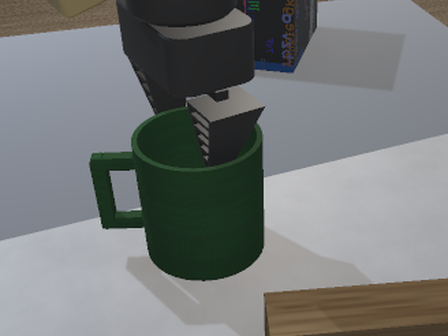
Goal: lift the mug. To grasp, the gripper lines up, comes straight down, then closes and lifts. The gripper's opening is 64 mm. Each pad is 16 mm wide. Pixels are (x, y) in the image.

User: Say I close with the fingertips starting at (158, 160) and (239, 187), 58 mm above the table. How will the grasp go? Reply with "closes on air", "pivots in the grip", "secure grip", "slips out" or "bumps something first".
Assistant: bumps something first
